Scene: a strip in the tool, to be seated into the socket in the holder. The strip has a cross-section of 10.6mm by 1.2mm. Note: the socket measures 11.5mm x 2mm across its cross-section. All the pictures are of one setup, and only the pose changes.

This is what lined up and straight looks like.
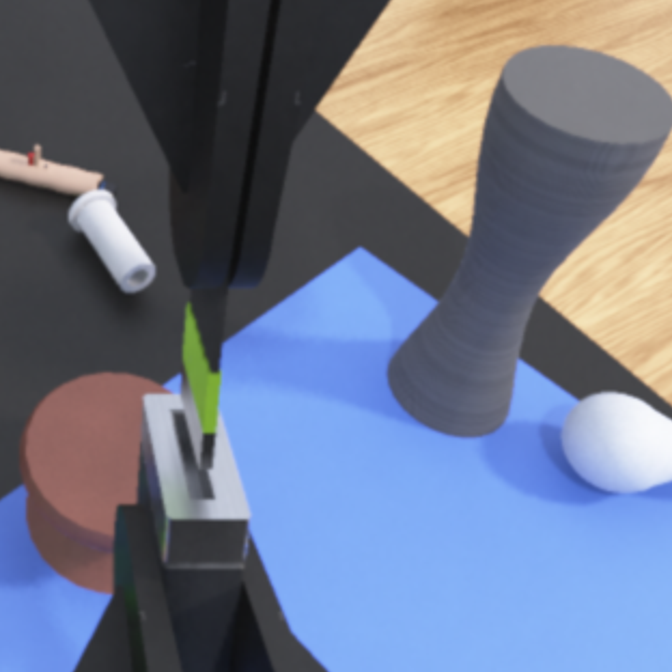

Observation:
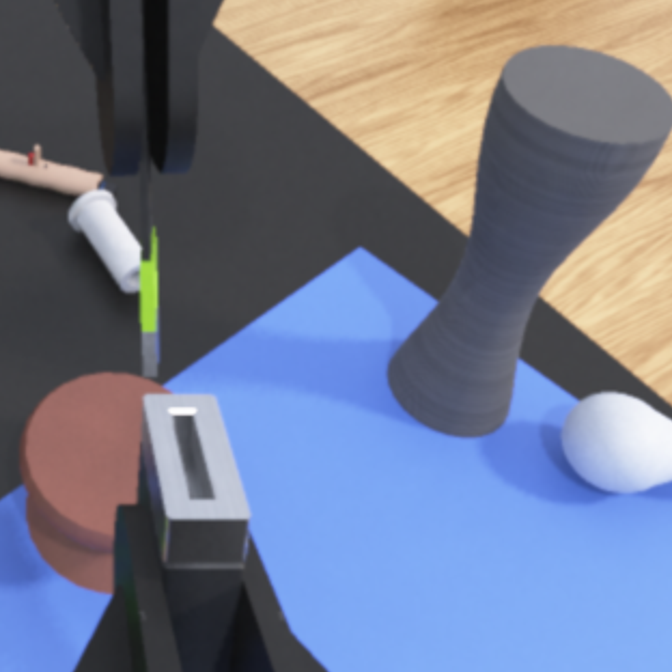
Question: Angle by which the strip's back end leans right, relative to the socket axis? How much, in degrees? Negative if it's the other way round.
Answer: -6
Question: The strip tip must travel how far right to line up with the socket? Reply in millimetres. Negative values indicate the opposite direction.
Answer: +4.4
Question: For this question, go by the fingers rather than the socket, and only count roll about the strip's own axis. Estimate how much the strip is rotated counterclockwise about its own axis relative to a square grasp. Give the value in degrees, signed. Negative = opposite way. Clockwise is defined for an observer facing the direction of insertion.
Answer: -9
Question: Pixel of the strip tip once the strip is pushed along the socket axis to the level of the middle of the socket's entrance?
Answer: (144, 447)

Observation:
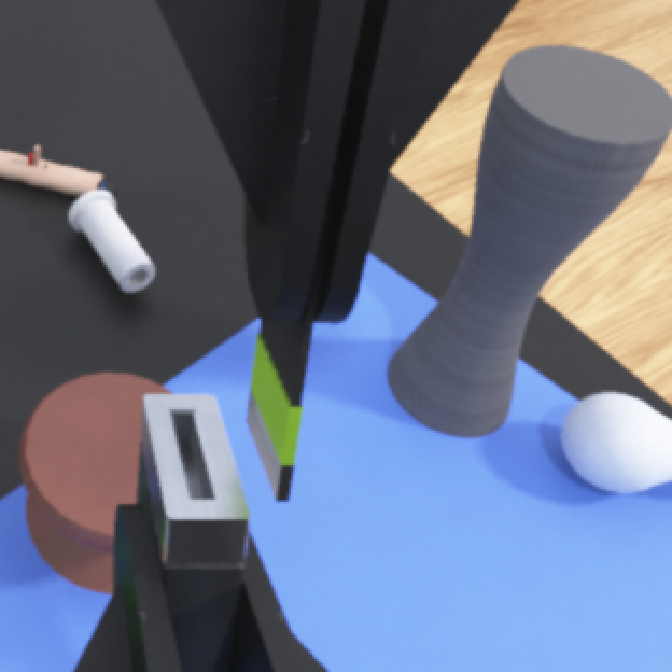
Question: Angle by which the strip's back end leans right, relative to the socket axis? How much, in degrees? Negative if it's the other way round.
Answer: 0
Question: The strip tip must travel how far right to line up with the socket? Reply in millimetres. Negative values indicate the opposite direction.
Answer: -6.5
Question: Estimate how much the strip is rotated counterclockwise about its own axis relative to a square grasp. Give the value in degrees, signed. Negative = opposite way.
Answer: +5
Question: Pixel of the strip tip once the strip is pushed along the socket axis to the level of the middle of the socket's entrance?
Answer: (266, 460)

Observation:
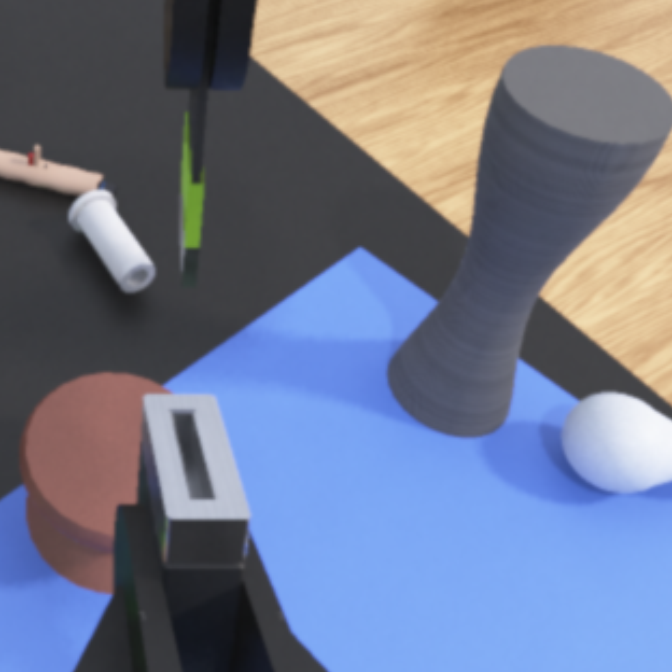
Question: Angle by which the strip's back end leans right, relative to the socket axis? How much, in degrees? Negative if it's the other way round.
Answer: 0
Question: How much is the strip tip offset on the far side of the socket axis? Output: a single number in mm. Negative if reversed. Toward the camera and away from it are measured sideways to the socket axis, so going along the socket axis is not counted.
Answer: +0.3
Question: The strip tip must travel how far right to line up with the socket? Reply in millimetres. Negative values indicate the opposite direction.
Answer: +2.0
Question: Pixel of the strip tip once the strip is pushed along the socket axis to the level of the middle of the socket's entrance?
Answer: (170, 446)

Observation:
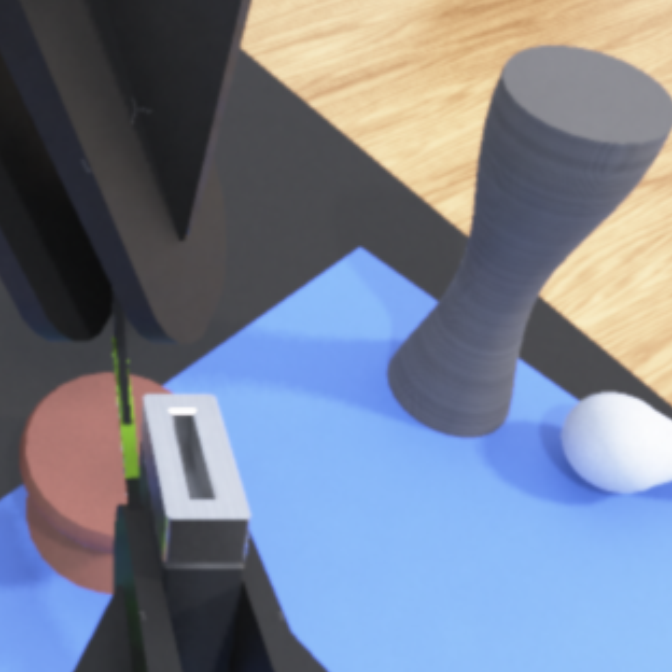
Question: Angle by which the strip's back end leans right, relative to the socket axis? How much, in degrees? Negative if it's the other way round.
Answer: -6
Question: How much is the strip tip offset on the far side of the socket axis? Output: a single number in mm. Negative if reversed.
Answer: -3.4
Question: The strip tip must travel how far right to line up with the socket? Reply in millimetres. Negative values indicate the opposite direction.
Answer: +5.5
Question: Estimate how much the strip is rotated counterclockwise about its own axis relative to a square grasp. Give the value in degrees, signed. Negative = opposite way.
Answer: +24
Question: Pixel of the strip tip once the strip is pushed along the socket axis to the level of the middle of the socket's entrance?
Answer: (129, 469)

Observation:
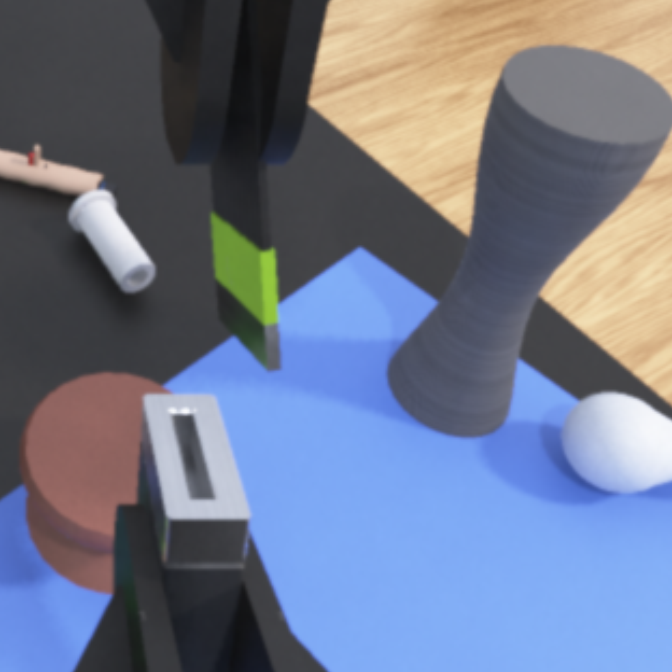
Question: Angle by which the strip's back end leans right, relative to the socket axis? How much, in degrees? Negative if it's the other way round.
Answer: -9
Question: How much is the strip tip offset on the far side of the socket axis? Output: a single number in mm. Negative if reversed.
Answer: -2.4
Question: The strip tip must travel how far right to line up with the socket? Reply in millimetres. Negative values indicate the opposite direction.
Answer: -3.7
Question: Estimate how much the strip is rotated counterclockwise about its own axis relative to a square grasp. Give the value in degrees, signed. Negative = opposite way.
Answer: +9
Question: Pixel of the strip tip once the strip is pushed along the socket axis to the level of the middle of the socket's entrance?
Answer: (232, 477)

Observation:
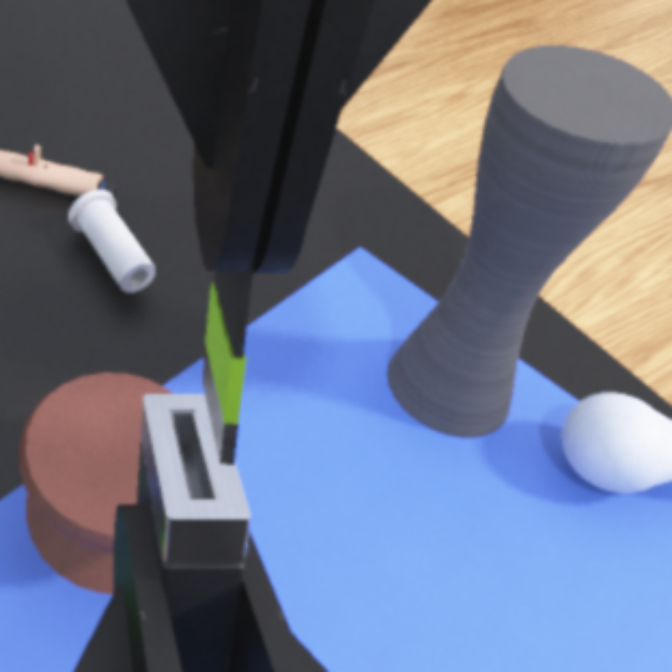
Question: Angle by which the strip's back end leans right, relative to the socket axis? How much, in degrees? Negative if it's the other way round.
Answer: 0
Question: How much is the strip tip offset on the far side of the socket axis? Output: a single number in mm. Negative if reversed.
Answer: -5.7
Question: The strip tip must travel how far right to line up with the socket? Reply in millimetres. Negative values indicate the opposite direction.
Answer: -1.8
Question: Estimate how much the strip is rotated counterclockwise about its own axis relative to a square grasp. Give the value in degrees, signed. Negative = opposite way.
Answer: 0
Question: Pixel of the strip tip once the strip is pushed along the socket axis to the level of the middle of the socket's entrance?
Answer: (209, 498)

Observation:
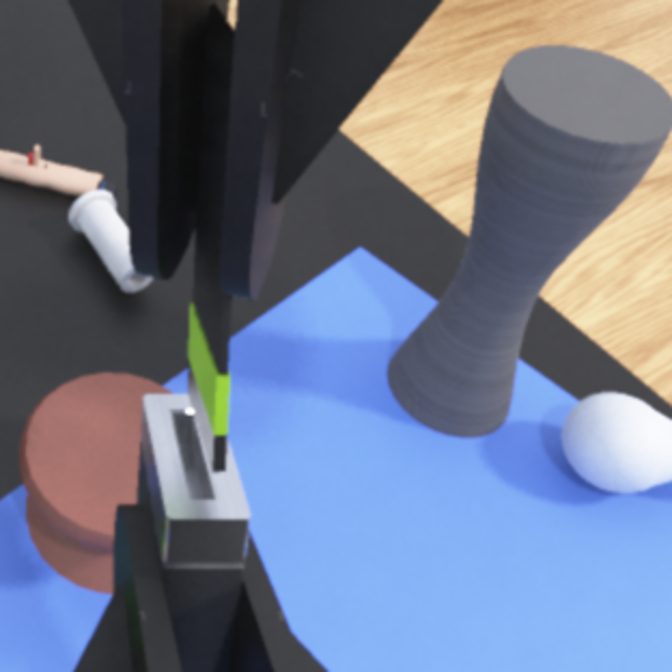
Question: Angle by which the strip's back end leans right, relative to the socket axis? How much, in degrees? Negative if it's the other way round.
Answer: -2
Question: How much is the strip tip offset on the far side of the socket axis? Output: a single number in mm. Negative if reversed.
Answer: -1.2
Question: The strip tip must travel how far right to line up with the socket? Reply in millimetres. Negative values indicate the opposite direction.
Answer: -0.9
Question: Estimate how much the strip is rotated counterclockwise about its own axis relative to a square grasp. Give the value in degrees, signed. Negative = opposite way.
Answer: +26
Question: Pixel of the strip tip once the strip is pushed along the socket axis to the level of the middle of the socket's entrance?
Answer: (202, 461)
